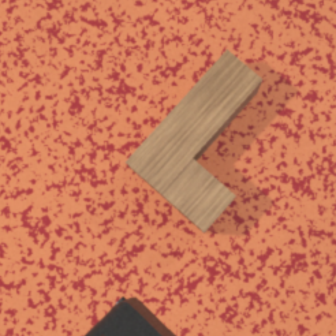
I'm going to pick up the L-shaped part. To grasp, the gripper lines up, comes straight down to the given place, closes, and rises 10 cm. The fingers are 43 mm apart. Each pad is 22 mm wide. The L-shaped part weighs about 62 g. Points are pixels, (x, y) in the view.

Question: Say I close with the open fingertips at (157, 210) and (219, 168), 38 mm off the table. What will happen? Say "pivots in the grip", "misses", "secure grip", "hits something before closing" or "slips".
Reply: misses
